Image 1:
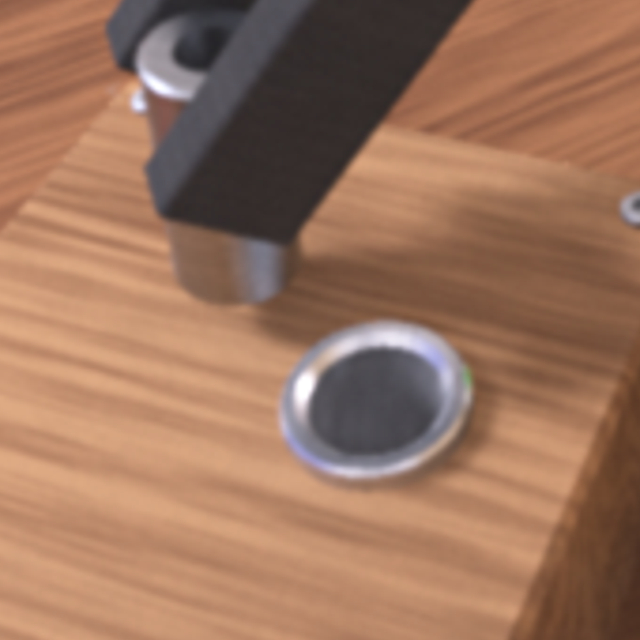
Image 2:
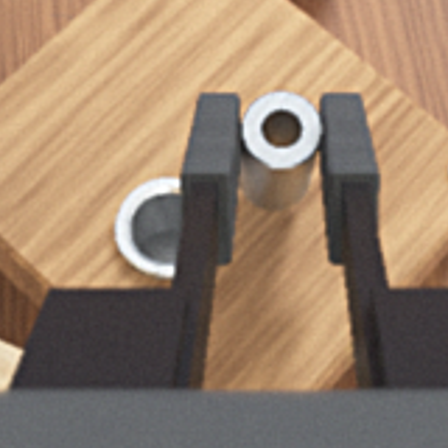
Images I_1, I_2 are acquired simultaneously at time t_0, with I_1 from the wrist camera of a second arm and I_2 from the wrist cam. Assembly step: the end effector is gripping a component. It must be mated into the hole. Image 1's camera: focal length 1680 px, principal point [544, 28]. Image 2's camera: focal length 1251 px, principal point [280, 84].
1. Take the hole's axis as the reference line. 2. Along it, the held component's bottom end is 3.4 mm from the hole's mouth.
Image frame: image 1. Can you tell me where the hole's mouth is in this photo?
[374, 392]
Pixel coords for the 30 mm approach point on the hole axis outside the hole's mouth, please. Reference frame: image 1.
[324, 141]
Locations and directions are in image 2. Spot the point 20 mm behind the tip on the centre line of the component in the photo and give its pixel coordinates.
[280, 138]
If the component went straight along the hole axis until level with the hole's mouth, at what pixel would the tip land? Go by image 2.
[273, 183]
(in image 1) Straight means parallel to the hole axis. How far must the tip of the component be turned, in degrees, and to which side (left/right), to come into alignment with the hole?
5 degrees, right
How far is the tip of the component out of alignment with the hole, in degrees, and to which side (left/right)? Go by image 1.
5 degrees, left
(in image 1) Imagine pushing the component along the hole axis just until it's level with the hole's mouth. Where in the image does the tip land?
[244, 283]
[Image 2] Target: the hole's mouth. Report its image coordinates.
[166, 225]
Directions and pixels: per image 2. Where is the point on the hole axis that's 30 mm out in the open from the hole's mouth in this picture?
[163, 158]
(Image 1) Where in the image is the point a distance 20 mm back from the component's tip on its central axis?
[215, 94]
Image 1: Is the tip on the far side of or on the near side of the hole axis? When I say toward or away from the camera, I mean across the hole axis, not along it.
far side
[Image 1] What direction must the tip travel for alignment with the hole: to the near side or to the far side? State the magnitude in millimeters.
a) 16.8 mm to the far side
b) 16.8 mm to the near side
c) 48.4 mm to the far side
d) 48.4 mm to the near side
b
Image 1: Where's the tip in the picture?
[238, 258]
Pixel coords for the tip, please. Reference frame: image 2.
[274, 176]
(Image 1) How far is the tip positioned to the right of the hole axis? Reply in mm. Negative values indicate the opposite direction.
-9.1
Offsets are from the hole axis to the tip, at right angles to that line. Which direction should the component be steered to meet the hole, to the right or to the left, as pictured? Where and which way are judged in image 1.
It should be steered to the right.
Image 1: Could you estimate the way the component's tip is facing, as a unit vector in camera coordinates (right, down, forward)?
[-0.02, 0.78, 0.62]
